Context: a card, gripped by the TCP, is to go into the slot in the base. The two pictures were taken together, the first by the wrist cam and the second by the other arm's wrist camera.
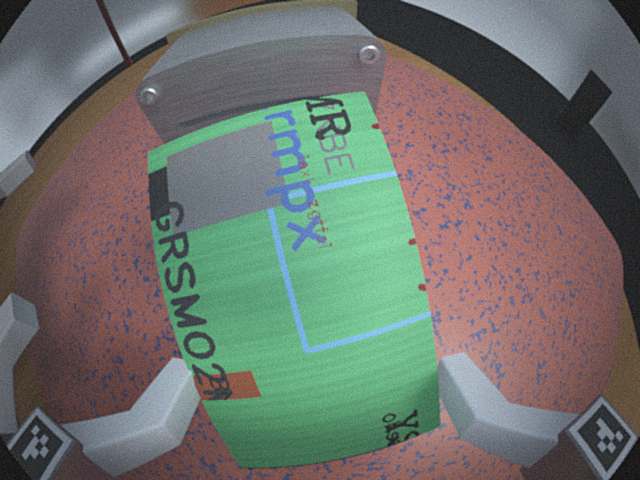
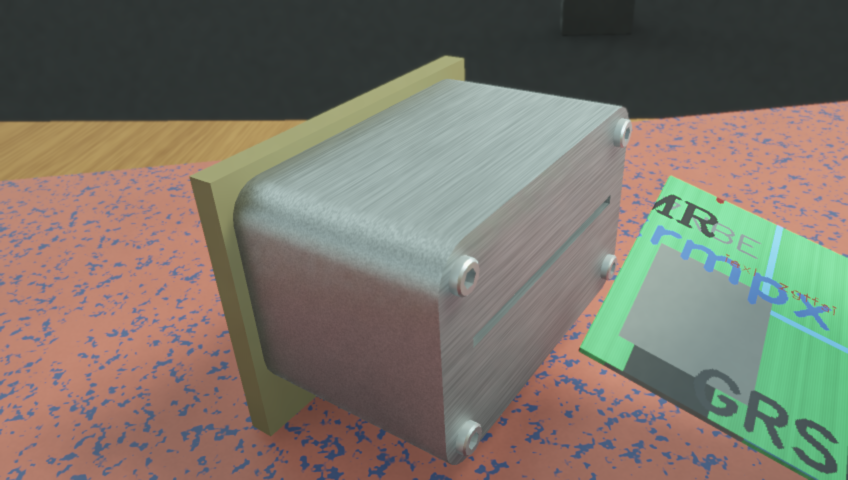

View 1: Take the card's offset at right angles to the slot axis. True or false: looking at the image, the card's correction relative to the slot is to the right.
True
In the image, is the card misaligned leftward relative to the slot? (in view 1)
Yes
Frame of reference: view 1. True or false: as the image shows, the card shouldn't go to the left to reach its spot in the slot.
True
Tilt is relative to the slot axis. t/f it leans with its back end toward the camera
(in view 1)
false
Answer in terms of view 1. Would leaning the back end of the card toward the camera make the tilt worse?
No
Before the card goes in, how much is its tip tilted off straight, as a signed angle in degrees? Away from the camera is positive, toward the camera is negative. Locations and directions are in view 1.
-16°
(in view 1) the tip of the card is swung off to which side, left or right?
left
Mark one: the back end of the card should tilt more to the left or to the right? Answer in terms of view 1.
left
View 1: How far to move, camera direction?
7 mm away from the camera.
